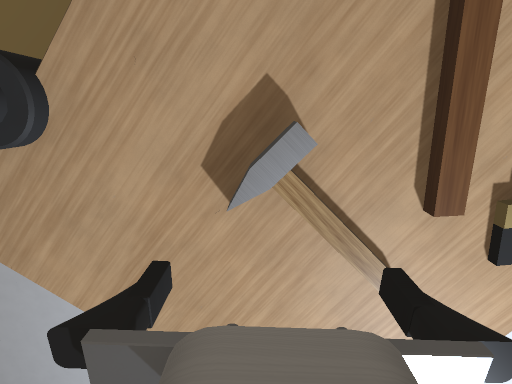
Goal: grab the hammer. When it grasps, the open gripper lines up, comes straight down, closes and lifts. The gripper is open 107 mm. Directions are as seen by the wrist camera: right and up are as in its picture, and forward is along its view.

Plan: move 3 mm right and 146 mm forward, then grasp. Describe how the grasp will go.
A finger hits the hammer on the way in.

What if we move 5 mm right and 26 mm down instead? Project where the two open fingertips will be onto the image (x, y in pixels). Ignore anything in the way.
[182, 325] and [391, 332]

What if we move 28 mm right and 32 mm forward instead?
[231, 258] and [400, 263]

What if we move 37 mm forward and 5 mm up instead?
[190, 249] and [353, 253]

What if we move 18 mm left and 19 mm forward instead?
[151, 264] and [333, 270]
